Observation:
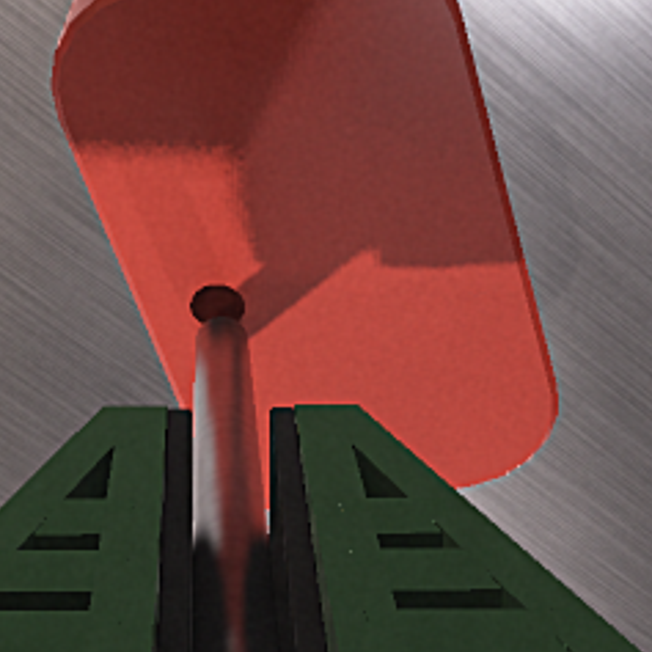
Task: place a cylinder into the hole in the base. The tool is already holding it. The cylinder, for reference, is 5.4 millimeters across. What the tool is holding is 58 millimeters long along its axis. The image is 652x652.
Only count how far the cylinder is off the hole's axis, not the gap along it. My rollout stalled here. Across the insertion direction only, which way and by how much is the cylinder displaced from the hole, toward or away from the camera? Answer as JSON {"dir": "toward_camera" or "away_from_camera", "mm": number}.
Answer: {"dir": "away_from_camera", "mm": 2.5}

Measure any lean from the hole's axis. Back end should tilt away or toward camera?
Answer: away

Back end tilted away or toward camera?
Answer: toward

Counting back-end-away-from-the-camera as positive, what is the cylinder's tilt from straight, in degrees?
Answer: -18 degrees

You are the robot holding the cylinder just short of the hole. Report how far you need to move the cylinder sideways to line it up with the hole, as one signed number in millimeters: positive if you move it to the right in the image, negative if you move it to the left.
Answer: -0.6 mm

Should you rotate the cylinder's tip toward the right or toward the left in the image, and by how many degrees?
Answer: Toward the right, 2°

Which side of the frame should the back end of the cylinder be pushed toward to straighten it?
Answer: Left
